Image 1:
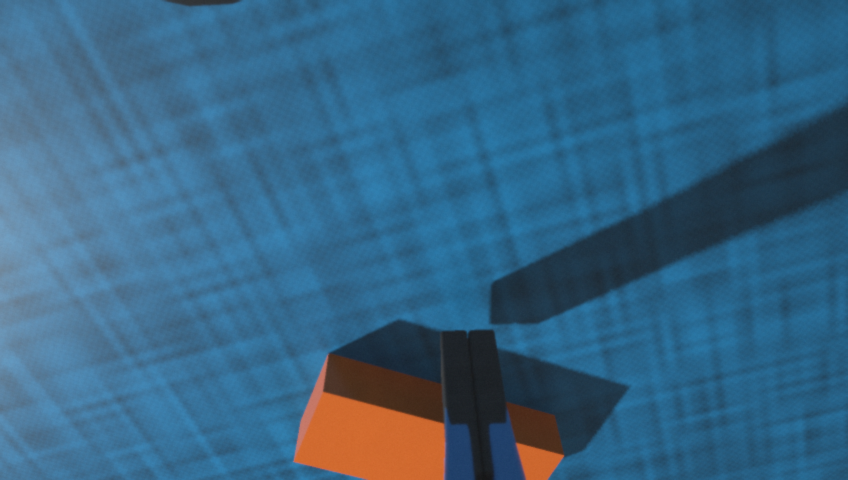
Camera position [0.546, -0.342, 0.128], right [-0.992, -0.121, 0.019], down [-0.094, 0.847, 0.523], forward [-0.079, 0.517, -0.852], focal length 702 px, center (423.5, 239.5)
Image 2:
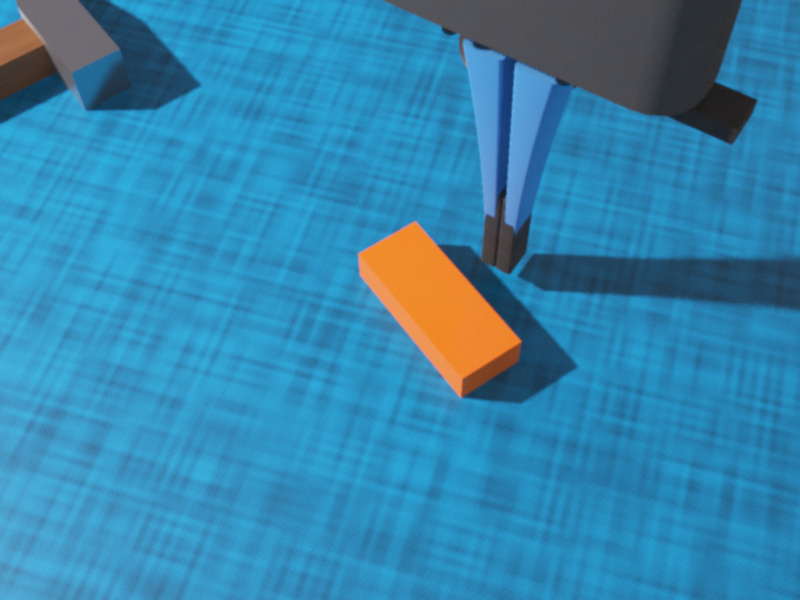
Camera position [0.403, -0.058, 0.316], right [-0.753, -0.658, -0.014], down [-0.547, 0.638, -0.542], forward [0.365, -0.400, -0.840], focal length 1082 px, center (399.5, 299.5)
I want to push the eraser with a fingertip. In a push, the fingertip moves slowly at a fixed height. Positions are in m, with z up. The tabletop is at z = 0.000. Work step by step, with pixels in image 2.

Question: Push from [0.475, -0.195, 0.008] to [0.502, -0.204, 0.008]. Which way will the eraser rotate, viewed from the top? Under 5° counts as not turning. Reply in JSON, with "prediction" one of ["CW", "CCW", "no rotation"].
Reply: Center of mass: [437, 306]
Path: [528, 429] to [478, 361]
The line of the push goes through the center of mass.
That leaves almost no lever to turn it.
Answer: {"prediction": "no rotation"}
